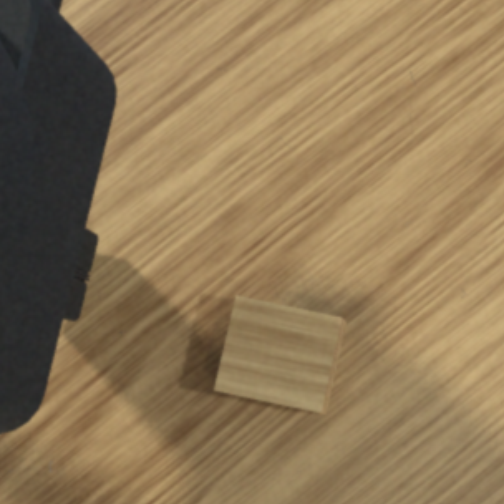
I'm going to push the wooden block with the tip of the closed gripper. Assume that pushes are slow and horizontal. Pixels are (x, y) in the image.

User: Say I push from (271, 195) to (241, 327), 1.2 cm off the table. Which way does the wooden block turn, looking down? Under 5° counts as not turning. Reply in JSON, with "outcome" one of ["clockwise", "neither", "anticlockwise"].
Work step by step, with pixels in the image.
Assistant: In the image, it goes mostly down.
The center of mass is at (281, 355).
The push's line passes left of the center of mass.
Pushing down, left of the center of mass, turns it counterclockwise.
Answer: {"outcome": "anticlockwise"}
